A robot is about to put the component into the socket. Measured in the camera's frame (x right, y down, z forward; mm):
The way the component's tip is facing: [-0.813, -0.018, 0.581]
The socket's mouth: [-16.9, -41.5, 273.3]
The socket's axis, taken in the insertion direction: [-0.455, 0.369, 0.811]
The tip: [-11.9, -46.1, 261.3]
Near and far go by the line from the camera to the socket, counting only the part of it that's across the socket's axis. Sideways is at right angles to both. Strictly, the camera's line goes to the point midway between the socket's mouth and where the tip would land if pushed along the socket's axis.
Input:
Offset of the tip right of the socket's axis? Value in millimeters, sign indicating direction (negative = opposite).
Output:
-0.9

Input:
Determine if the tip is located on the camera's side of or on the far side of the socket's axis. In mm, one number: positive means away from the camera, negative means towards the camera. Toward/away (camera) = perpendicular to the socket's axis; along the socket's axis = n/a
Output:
-1.4

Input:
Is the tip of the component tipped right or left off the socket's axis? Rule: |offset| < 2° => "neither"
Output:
Left
